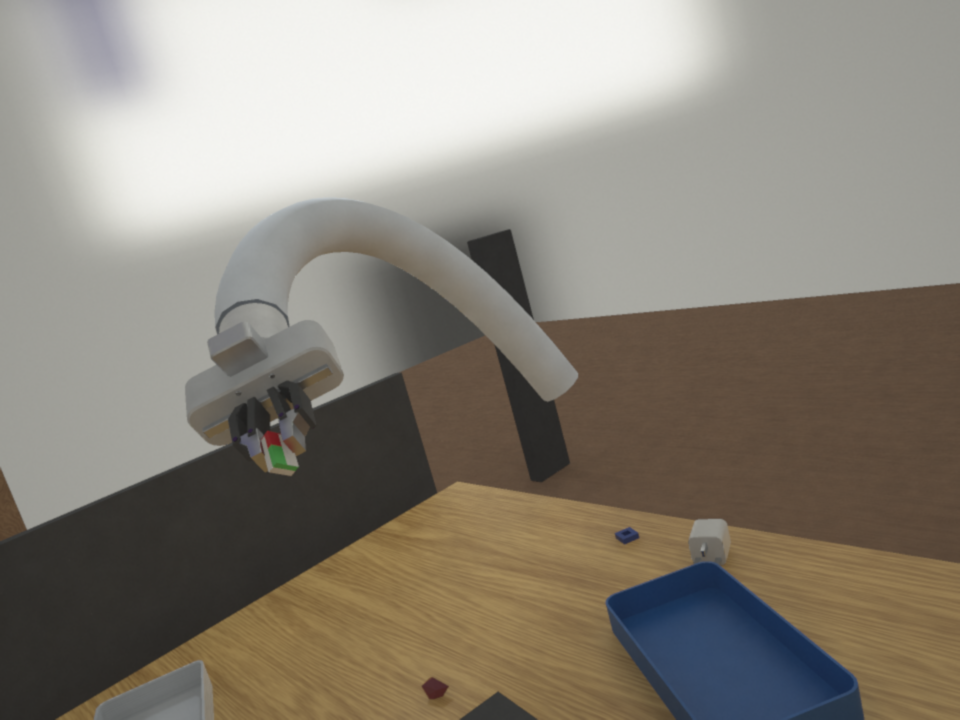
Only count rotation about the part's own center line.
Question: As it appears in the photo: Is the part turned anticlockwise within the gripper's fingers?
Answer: yes
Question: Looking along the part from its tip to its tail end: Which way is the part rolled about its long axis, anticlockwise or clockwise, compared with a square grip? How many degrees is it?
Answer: anticlockwise, 31 deg
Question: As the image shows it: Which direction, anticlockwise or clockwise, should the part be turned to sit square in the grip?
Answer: clockwise
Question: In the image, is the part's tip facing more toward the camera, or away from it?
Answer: toward
